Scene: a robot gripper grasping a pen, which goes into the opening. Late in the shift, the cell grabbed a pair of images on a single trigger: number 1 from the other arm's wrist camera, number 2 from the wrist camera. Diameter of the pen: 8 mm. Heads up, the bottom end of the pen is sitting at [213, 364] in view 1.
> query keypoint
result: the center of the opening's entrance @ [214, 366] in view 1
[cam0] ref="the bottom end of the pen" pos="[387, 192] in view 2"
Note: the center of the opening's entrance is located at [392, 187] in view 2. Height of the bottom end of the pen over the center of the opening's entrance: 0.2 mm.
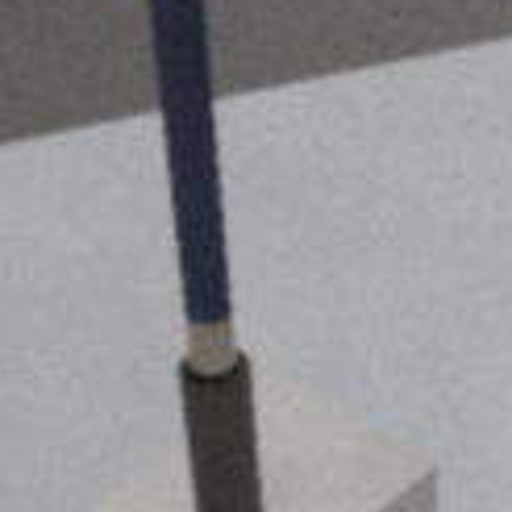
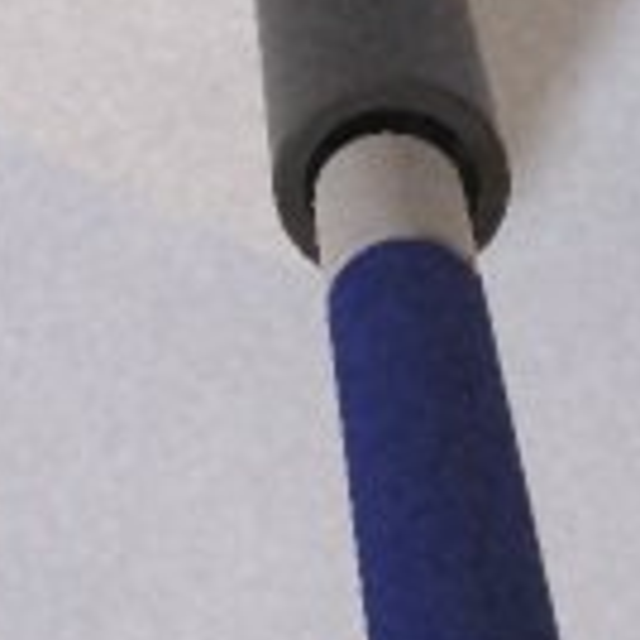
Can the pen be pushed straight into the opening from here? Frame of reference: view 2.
Yes. It's lined up and straight, so slide it straight in.
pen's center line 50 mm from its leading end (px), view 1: [186, 100]
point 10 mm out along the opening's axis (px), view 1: [209, 319]
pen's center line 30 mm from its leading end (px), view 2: [444, 533]
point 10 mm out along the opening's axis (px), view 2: [409, 287]
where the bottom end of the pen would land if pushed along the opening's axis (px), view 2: [386, 190]
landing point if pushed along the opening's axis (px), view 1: [214, 364]
